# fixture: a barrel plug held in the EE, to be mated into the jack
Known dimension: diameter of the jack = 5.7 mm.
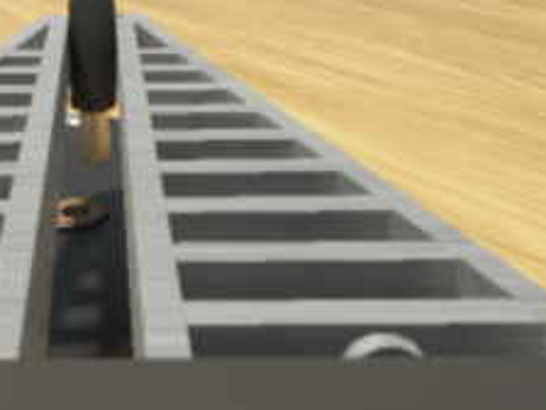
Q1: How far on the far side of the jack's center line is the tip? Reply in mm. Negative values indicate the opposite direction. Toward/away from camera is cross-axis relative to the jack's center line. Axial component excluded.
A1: 2.5

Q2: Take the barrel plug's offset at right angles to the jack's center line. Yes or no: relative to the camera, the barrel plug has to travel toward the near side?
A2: Yes

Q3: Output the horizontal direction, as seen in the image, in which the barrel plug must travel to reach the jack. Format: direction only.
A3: left

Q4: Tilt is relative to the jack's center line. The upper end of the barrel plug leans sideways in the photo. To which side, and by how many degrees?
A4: Right, 3°

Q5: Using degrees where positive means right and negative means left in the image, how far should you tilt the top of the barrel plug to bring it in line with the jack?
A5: -3°
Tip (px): (94, 160)
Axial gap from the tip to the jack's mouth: 8.6 mm
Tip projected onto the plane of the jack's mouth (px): (98, 203)
